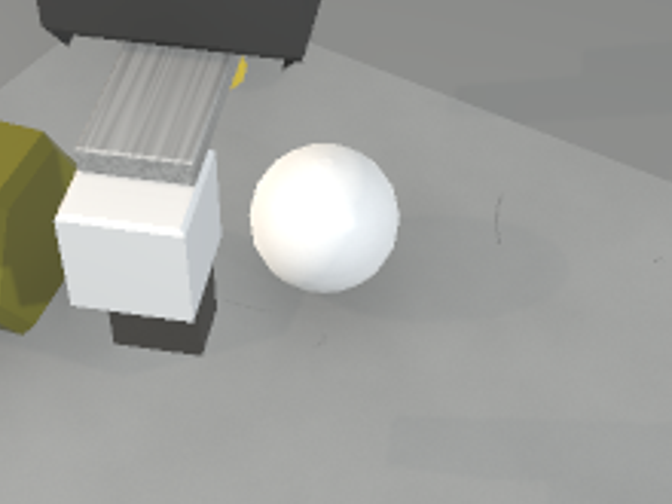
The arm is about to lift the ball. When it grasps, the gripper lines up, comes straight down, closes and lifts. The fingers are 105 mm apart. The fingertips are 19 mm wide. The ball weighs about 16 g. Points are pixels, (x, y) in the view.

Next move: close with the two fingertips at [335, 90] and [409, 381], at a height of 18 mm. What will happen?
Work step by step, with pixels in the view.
Way in: clear.
The fingers overlap it by 19 mm from their tips.
Width at the pads: 36 mm
Once gripped, the pads press on it about 5° from head-on.
Weight: about 16 g
Center of mass: [324, 218], 10 mm horizontally from the middle of where it's gripped
The pads can hold that.
Answer: It's held firmly, and lifts cleanly.
